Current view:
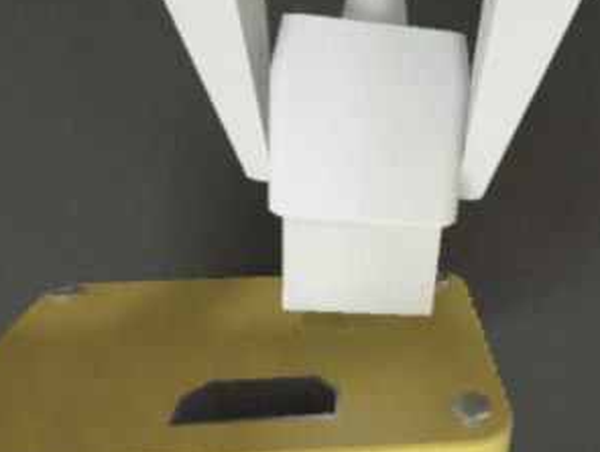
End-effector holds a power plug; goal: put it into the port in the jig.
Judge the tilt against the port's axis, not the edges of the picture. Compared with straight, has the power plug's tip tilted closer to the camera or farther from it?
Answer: Closer to the camera.
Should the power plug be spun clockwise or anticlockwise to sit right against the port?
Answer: clockwise
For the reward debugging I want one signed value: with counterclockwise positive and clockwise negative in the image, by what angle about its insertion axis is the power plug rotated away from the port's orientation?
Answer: 2.3°
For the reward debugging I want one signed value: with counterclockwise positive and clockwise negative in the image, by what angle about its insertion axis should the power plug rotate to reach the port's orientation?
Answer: -2.3°
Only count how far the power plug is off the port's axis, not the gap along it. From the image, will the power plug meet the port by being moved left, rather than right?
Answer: Yes
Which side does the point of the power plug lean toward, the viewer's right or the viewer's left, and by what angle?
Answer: The viewer's left, 7.3°
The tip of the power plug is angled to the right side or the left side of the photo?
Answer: It is angled to the left side.
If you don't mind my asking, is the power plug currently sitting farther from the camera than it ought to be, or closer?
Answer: farther
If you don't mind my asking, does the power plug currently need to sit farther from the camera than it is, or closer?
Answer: closer
